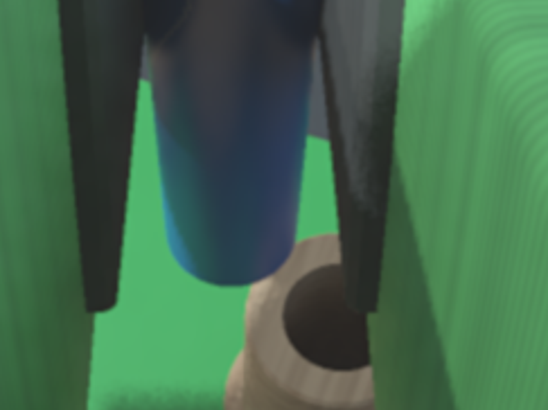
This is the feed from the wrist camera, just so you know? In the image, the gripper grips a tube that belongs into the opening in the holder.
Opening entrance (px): (342, 316)
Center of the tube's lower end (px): (231, 227)
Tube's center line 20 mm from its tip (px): (231, 109)
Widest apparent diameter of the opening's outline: 120 px
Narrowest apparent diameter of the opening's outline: 108 px
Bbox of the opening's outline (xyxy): [282, 263, 401, 371]
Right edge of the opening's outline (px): (401, 321)
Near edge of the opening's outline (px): (337, 371)
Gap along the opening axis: 15.5 mm
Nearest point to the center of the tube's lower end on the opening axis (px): (356, 251)
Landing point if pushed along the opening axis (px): (231, 295)

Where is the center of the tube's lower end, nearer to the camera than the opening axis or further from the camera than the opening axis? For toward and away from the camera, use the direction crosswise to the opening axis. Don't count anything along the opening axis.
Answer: Further

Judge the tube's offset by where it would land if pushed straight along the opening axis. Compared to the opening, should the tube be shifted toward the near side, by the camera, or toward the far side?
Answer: Toward the near side, 1.1 mm.
